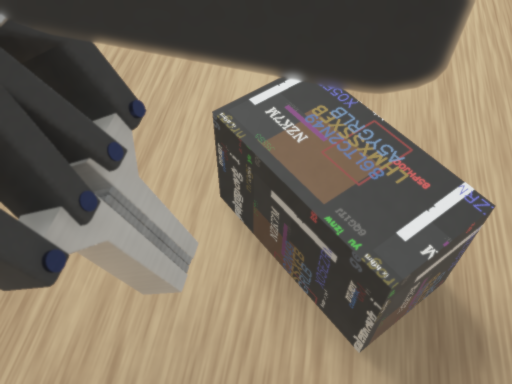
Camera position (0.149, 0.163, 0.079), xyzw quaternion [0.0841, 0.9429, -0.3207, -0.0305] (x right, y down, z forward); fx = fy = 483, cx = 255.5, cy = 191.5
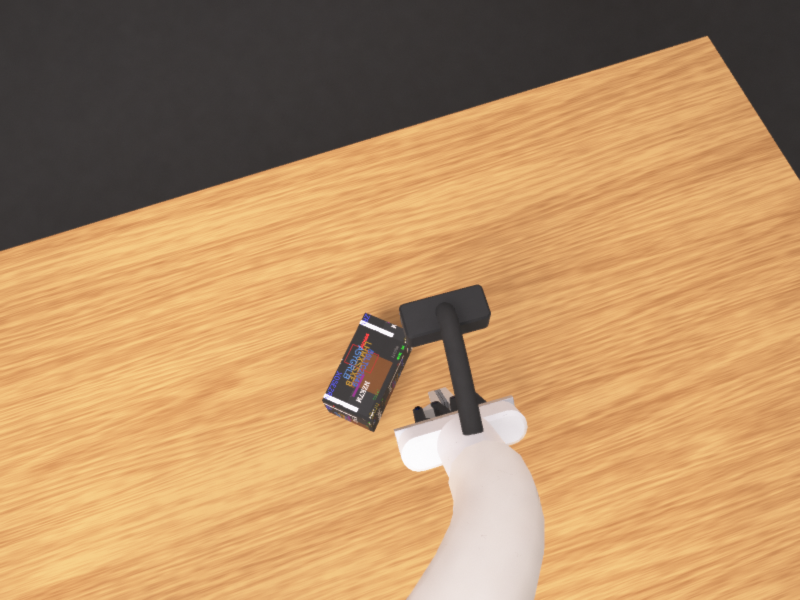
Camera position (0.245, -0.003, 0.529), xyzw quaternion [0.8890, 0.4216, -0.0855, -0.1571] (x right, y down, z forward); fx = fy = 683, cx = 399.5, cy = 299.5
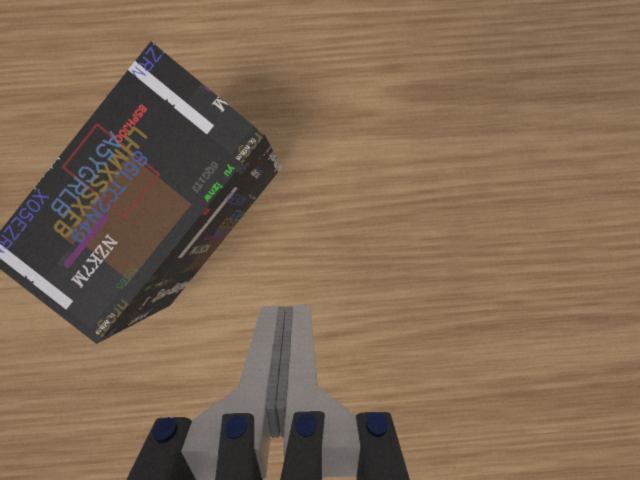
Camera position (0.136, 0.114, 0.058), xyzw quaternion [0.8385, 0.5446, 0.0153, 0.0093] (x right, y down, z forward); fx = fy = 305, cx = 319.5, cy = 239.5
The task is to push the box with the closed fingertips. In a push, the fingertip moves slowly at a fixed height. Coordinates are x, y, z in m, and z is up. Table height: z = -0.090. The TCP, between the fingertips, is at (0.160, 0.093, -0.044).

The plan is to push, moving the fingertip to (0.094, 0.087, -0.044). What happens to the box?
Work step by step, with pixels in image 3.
The push goes from (287, 321) to (187, 146).
In image 3, it goes mostly up.
The center of mass is at (162, 202). Projected to the push's height, it's at (130, 196).
The push's line passes right of the center of mass.
Pushing up, right of the center of mass, turns it counterclockwise.
Answer: It slides, and turns counterclockwise by about 30° (seen from above).
